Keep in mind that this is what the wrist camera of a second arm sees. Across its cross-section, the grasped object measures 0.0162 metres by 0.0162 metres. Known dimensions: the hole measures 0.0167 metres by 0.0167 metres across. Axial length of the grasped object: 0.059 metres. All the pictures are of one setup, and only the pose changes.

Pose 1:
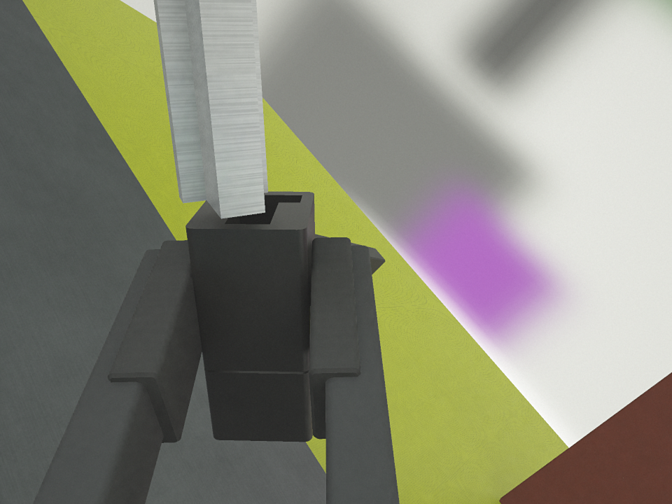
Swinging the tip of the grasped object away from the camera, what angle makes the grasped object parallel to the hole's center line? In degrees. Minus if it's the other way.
2
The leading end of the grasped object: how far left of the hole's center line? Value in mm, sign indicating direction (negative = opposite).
4
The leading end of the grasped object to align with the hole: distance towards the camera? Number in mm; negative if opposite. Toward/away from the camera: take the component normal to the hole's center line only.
-4
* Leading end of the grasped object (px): [231, 203]
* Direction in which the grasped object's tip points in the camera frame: [0.01, 0.92, 0.38]

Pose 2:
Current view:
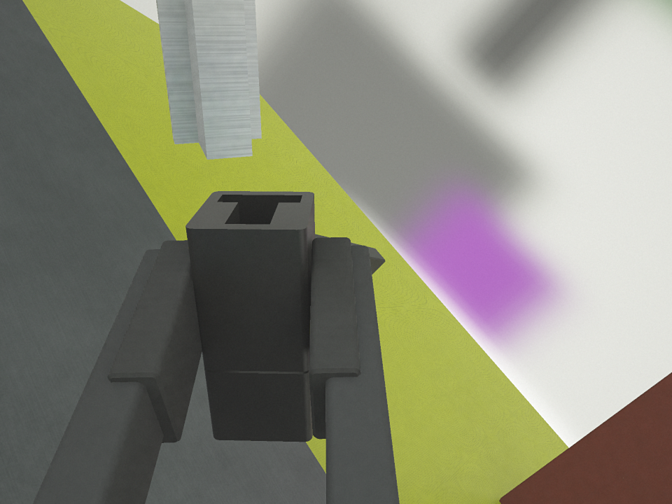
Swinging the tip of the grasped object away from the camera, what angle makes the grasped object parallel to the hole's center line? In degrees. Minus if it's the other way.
-2
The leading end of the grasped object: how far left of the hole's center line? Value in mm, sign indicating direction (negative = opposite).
5
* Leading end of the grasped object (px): [222, 146]
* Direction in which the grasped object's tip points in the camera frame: [-0.02, 0.90, 0.44]

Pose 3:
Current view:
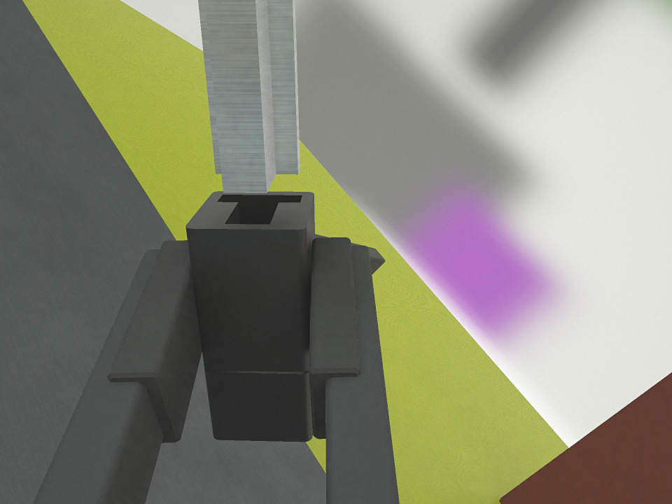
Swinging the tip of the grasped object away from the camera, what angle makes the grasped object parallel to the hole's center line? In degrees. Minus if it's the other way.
0
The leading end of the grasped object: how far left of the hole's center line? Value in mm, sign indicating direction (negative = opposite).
0
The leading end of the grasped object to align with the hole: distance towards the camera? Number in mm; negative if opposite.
0
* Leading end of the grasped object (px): [253, 179]
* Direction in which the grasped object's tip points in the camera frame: [0.00, 0.91, 0.41]

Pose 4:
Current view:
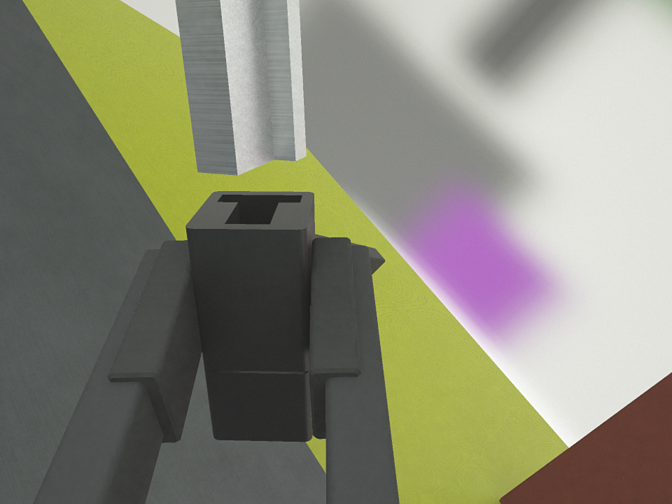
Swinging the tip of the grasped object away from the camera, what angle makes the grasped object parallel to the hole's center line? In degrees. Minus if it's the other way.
2
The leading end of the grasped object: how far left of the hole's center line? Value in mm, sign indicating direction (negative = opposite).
1
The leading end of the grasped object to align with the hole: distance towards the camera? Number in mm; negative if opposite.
-6
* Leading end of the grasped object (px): [244, 163]
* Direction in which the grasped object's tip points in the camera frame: [0.02, 0.92, 0.38]

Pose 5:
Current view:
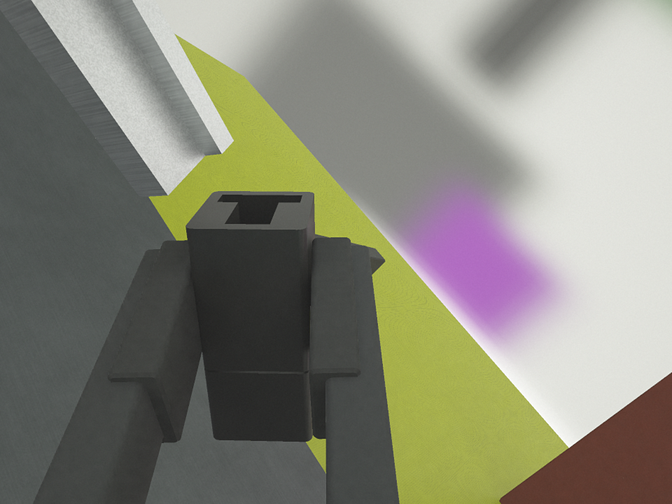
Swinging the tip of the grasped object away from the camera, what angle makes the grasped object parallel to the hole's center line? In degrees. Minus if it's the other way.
-10
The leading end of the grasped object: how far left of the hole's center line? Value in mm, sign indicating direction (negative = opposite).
13
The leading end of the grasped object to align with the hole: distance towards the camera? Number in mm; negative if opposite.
4
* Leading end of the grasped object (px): [179, 169]
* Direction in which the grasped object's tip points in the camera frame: [0.35, 0.72, 0.60]

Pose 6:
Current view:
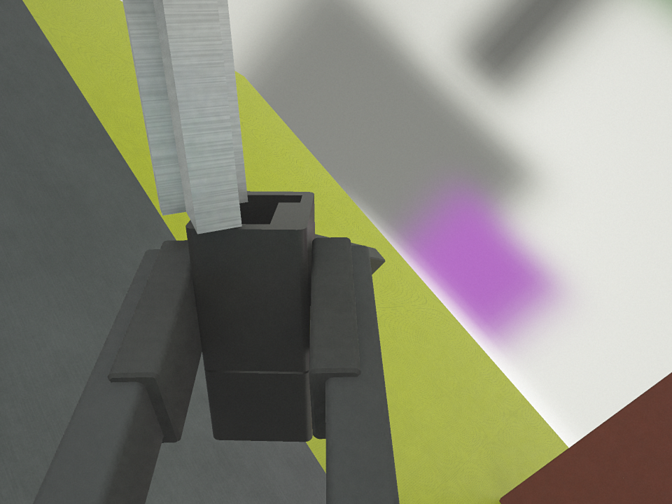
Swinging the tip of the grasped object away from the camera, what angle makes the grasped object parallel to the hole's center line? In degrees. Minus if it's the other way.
0
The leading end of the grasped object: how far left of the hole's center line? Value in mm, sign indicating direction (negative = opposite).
8
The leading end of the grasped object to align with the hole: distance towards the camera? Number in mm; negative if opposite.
-3
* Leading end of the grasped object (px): [210, 215]
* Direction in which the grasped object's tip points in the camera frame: [0.02, 0.90, 0.43]
